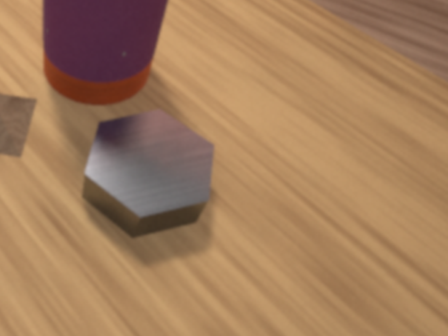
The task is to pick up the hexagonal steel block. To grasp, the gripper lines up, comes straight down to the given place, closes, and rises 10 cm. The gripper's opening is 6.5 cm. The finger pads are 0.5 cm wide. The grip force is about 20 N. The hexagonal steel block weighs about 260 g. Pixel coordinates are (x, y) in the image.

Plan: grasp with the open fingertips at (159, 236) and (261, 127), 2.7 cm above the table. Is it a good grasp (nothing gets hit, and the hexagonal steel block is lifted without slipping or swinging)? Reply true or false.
false
